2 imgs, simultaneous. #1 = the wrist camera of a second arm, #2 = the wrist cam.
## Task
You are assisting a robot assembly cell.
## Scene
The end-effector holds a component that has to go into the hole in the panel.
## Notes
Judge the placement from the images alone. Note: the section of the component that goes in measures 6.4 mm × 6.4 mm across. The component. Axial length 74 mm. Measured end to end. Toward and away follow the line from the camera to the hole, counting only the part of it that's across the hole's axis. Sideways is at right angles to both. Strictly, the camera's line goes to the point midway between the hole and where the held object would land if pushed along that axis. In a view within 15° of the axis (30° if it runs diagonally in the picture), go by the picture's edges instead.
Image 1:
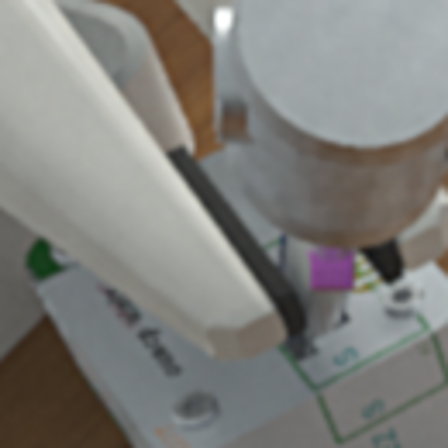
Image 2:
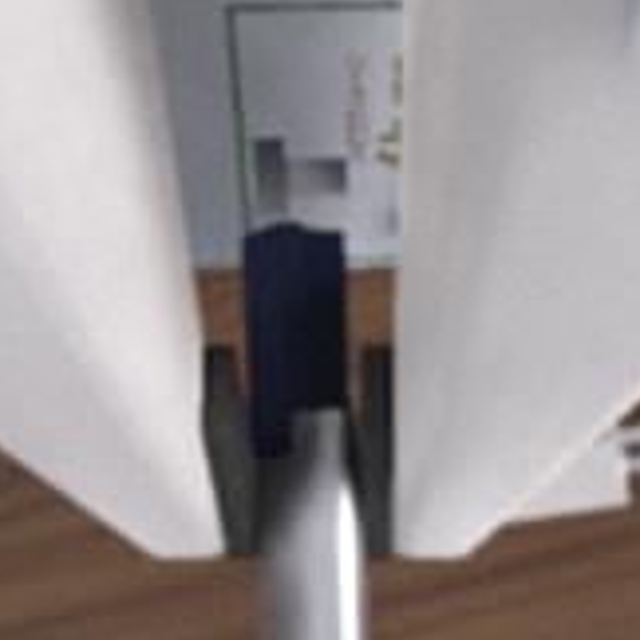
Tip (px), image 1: (309, 310)
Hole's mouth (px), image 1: (313, 327)
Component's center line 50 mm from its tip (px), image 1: (338, 150)
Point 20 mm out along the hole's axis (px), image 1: (257, 190)
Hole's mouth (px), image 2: (298, 177)
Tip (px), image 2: (298, 230)
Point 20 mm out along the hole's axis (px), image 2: (297, 394)
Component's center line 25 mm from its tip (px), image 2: (310, 574)
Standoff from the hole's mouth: 4 mm
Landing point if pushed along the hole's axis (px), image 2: (299, 192)
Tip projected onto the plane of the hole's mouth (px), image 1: (319, 334)
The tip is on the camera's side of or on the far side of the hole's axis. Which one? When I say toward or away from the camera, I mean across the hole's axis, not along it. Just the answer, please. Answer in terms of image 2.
Far side
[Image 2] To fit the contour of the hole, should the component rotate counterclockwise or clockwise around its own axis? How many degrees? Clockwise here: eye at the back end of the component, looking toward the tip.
Counterclockwise, 29.3°
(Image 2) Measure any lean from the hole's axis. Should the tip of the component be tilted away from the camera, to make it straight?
Yes
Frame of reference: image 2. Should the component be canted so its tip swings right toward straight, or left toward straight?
Right
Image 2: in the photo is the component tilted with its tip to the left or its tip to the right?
left
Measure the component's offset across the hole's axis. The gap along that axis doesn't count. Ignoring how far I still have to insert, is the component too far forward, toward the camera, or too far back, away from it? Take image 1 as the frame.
It's too far forward.
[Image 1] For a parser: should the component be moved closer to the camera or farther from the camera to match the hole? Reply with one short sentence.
It should be moved farther from the camera.
